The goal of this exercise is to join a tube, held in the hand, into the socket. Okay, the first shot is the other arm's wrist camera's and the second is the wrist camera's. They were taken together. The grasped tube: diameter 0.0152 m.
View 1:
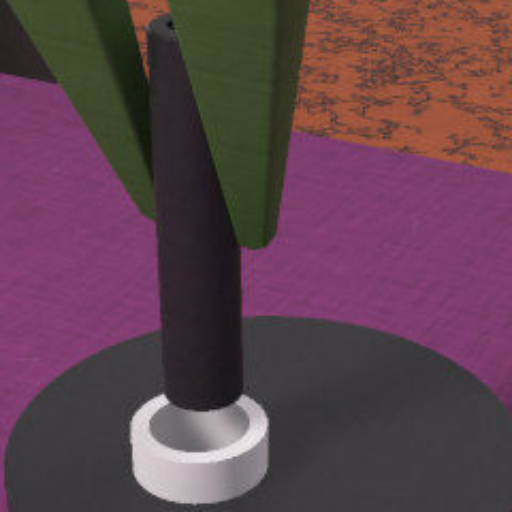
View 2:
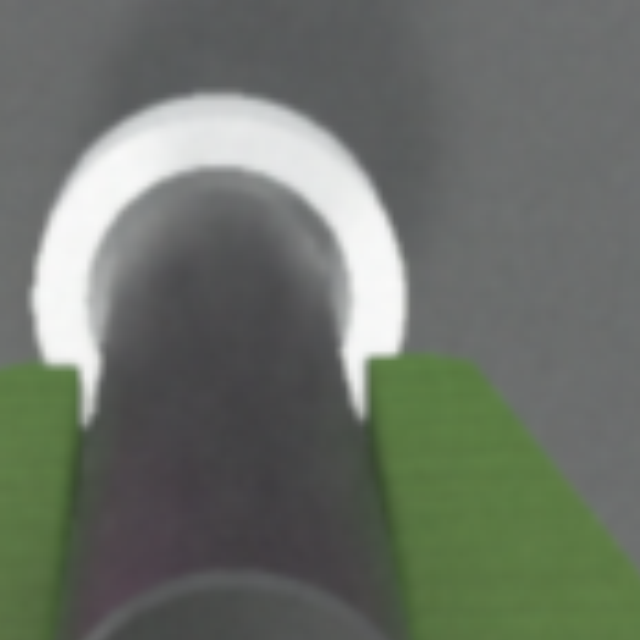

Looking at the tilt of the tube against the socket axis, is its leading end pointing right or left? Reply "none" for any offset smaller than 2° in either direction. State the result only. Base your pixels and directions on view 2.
none

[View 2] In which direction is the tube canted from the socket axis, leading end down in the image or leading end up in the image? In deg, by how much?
0°

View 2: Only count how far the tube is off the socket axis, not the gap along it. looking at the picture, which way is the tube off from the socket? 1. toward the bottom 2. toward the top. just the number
2

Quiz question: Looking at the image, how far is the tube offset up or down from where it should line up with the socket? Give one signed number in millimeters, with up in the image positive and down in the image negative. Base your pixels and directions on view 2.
+1.8 mm

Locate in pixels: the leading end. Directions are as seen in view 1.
(203, 389)

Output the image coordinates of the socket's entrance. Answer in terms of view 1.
(199, 423)

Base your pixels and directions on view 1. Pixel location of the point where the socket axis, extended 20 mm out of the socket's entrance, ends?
(196, 333)

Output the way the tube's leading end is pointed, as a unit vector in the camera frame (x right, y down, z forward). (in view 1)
[-0.01, 0.89, 0.46]

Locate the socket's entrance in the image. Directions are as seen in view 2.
(219, 299)

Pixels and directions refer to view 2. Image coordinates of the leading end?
(219, 298)

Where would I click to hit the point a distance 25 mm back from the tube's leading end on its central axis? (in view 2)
(223, 405)

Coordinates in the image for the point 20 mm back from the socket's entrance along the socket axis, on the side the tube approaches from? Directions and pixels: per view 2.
(221, 378)

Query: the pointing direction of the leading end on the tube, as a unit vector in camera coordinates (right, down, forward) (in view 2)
[0.03, -0.02, 1.00]

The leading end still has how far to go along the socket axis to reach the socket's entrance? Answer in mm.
6.7 mm

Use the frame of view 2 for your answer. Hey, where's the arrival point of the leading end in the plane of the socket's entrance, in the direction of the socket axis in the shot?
(218, 275)

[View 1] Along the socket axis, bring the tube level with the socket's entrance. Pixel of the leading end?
(204, 419)

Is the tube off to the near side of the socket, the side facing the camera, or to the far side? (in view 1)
far

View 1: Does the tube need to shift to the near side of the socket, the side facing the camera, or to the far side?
near

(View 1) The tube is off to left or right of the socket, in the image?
Right

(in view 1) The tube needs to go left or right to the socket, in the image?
Left

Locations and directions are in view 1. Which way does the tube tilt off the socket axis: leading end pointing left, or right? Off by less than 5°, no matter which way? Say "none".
none

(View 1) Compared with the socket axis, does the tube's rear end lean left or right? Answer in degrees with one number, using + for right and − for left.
0
